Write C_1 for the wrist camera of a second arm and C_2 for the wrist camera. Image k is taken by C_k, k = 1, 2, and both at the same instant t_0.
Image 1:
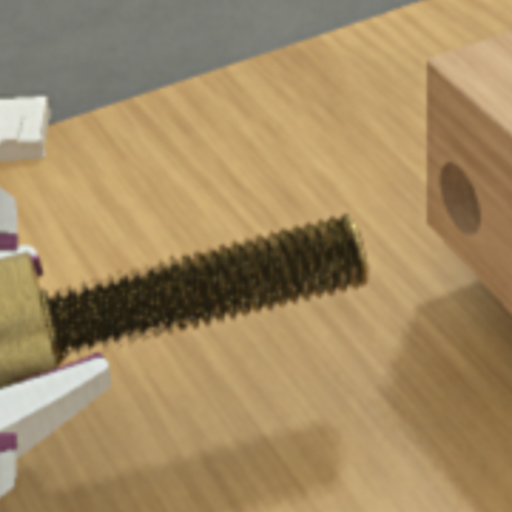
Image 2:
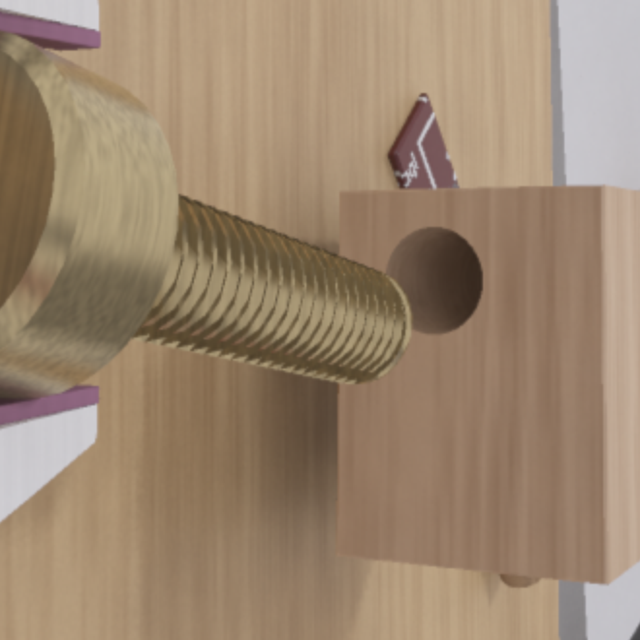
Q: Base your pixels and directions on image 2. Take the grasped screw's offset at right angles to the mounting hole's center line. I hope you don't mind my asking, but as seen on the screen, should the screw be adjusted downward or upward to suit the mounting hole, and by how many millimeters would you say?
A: Upward, 5.9 mm
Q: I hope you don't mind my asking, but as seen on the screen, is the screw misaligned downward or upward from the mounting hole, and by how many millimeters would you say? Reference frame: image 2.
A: Downward, 5.9 mm
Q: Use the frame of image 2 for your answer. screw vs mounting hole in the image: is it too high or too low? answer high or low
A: low
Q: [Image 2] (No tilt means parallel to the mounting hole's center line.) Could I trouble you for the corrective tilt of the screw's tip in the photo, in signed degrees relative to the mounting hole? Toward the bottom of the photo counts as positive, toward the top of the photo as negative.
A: -10°
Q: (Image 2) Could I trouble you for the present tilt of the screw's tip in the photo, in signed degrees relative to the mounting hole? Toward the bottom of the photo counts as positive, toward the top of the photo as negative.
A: +10°
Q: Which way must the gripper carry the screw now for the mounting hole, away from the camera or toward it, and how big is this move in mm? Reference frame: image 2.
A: Away from the camera, 1.9 mm.
